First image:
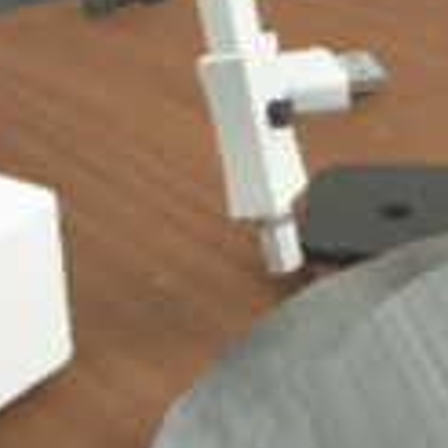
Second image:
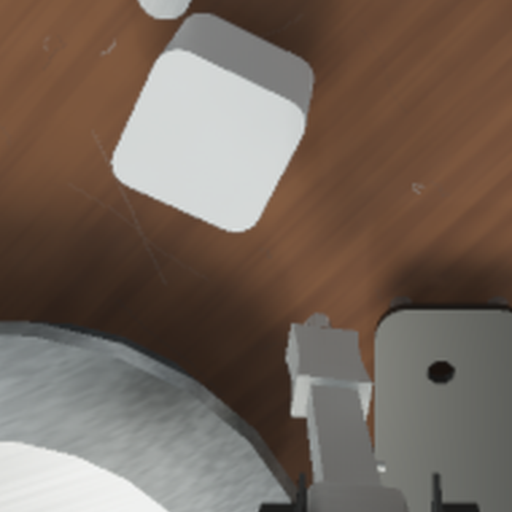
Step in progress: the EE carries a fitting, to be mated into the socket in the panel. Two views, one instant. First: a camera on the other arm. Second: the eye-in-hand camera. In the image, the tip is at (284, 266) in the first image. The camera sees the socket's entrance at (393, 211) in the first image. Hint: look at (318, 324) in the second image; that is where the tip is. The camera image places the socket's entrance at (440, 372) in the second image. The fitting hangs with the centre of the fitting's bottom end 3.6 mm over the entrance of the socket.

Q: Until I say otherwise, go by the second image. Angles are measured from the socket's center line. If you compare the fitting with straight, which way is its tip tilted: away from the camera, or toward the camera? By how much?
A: Away from the camera, 11 degrees
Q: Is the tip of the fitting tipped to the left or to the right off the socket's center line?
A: left
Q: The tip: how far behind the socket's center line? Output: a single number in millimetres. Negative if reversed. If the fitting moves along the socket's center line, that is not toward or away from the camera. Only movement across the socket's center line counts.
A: -14.2
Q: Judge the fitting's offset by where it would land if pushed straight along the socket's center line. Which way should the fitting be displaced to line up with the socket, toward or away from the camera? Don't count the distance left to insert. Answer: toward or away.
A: away
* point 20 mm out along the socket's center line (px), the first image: (392, 96)
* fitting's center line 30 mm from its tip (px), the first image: (240, 68)
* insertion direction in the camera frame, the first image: [-0.01, 0.93, 0.36]
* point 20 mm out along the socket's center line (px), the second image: (447, 435)
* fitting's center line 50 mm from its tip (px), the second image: (341, 450)
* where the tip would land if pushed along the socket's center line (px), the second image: (319, 314)
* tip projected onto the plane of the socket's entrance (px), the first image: (285, 288)
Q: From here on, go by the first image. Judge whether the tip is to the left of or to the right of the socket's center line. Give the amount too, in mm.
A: left, 16.9 mm
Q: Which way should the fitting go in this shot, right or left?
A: It should go right.
